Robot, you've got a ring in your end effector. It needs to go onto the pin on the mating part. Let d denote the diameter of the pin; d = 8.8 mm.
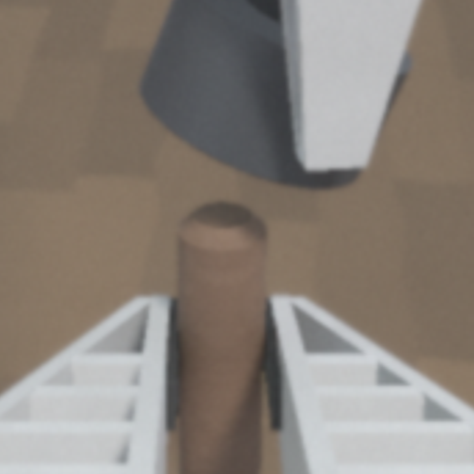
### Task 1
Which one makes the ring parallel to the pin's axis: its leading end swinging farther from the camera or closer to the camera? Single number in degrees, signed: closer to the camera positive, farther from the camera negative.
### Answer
-1
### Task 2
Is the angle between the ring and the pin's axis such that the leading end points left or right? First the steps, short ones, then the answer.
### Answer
Leading end at (249, 127)
10 mm back along its center line: (290, 33)
If it were straight, that would be at (251, 27)
The difference has a component of 39.5 px right
At about 10.99 px/mm, that's 39.5 / 10.99 = 3.6 mm
Its back end leans asin(3.6 / 10) = 21° that way, so its leading end points left
Answer: left
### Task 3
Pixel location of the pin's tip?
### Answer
(222, 214)
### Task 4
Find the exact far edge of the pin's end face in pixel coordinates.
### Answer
(222, 201)
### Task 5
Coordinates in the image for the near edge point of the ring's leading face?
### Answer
(251, 176)
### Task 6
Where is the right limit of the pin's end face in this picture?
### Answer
(252, 215)
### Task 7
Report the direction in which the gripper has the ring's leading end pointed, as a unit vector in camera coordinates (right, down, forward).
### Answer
[-0.36, 0.85, 0.39]
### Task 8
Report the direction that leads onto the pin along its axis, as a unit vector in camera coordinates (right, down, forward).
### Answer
[0.00, 0.90, 0.43]
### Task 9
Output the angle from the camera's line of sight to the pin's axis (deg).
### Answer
63
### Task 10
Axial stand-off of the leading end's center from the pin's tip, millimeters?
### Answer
9.4 mm
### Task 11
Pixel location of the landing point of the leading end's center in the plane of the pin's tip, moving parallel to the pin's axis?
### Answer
(247, 216)
